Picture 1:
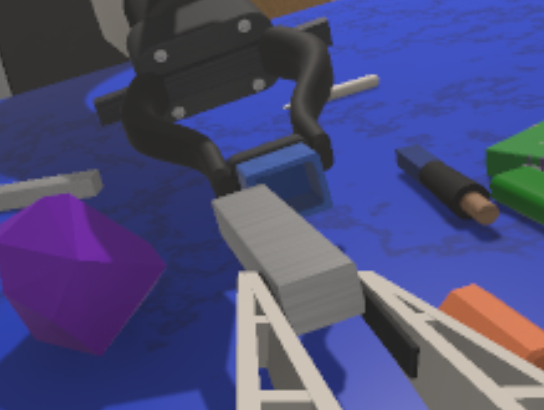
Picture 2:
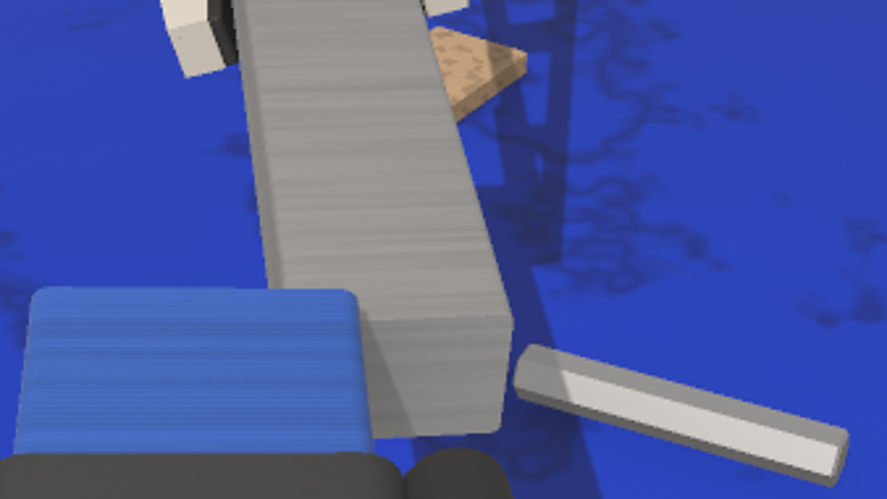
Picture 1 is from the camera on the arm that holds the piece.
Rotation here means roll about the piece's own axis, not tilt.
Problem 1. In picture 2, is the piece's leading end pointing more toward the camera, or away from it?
toward
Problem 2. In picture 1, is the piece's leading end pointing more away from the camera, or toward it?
away
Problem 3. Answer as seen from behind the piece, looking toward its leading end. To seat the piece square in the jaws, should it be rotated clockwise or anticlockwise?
clockwise
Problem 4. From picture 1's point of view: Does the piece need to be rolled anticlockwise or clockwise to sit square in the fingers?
clockwise
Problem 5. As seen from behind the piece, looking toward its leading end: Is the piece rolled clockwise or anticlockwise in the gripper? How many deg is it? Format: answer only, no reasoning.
17 deg anticlockwise
